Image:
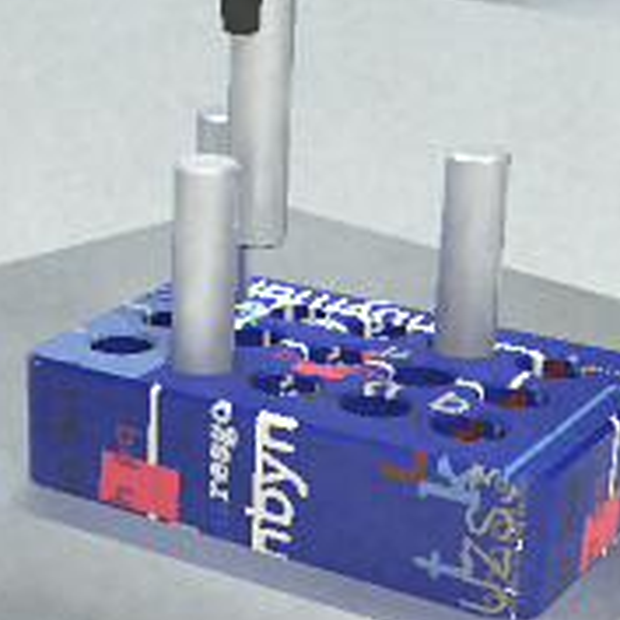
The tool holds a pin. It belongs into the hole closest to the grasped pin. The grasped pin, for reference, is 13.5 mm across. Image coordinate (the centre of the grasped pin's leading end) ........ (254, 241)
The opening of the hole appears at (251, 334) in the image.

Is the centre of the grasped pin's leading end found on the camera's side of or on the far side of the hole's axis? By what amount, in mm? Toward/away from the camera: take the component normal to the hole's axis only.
Can't tell exactly from this view: somewhere between 8.0 mm to the camera's side and 2.0 mm to the far side. A closer look or another angle would help.

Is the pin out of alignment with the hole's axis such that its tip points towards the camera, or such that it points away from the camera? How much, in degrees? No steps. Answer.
0 degrees

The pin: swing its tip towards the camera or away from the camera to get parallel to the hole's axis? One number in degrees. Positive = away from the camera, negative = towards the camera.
0
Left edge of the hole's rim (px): (220, 333)
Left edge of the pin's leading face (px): (228, 240)
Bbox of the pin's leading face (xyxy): [228, 233, 281, 249]
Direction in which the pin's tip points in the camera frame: [-0.01, 0.93, 0.37]
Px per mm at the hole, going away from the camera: 1.5
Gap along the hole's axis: 21.6 mm
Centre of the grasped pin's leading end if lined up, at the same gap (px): (254, 241)
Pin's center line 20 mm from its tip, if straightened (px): (257, 151)
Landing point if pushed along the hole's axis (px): (251, 334)
